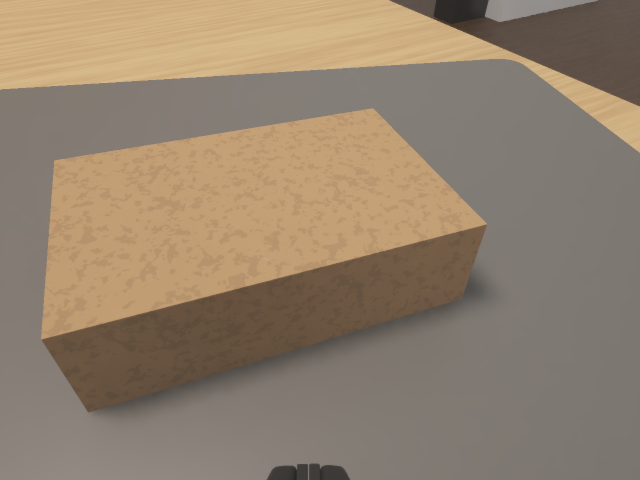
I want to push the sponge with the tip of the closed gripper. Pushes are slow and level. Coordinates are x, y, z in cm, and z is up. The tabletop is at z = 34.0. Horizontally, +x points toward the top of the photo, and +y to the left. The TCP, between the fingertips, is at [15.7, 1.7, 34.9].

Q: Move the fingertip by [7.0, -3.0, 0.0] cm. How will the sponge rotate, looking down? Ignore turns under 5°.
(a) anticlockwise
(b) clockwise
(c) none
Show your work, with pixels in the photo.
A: The push goes from [308, 475] to [407, 248].
In the photo, it goes mostly up.
The center of mass is at [259, 229]. Projected to the push's height, it's at [260, 245].
The push's line passes right of the center of mass.
Pushing up, right of the center of mass, turns it counterclockwise.
Answer: a

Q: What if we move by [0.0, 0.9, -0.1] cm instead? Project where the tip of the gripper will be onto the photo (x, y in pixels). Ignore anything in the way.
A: [267, 477]

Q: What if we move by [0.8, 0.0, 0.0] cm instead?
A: [309, 437]

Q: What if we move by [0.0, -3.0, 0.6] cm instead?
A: [458, 464]
